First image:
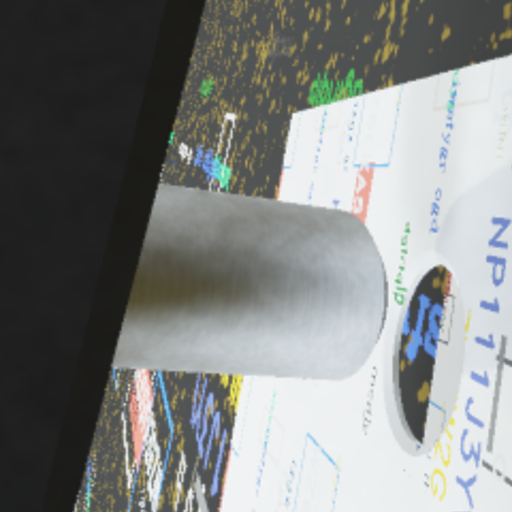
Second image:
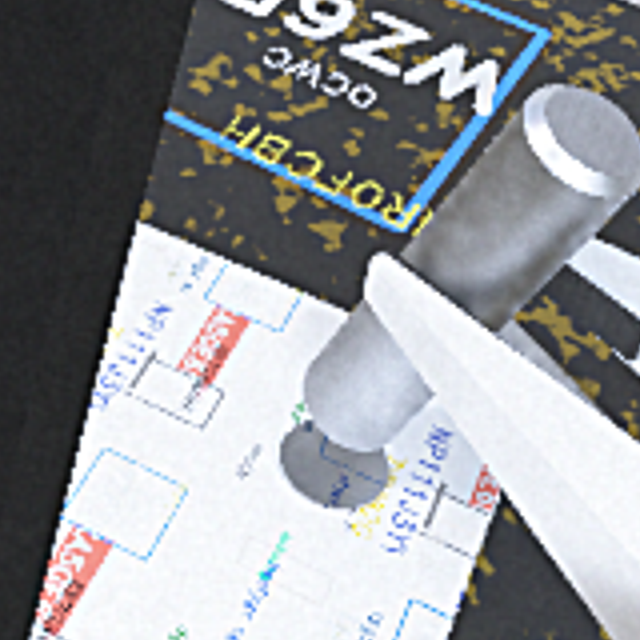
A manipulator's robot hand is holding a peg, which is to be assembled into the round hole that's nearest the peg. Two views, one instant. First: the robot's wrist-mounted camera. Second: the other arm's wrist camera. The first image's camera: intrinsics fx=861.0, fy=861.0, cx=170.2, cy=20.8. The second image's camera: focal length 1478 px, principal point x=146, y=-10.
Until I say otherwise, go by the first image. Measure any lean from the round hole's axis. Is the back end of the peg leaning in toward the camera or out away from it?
toward

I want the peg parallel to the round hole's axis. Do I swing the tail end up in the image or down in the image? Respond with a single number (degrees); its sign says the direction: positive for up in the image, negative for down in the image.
5
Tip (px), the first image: x=349, y=293
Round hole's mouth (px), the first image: x=419, y=349
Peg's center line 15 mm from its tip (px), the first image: x=231, y=281
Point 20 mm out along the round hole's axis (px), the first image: x=246, y=312
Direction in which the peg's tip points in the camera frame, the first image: [0.91, 0.20, 0.36]
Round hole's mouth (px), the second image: x=335, y=457
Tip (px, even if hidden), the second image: x=347, y=405
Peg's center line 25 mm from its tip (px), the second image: x=411, y=334
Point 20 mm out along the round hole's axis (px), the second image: x=356, y=380
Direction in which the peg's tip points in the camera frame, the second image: [-0.31, 0.65, 0.70]
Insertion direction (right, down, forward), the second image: [-0.09, 0.81, 0.58]
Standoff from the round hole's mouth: 8.7 mm
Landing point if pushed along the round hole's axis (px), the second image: x=339, y=437
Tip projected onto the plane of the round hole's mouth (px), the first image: x=422, y=309
